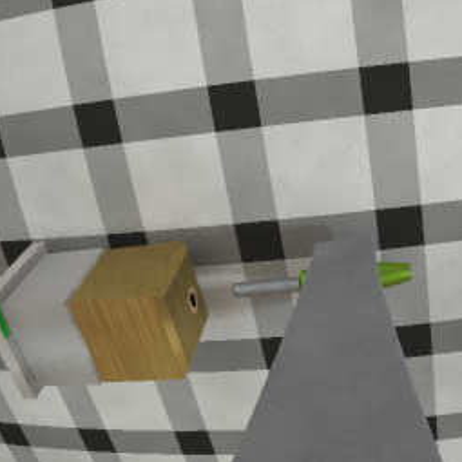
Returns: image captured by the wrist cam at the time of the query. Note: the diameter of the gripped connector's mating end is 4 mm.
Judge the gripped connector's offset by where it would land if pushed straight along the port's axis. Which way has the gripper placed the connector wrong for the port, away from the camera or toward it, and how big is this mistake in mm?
Toward the camera, 3.5 mm.
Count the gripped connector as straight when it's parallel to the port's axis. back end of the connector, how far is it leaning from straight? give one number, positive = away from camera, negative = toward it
+5°
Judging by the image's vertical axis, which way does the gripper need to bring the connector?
Down
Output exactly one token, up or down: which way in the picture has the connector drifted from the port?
up
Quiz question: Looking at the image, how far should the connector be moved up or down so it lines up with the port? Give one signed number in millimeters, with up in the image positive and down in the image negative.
-1.4 mm
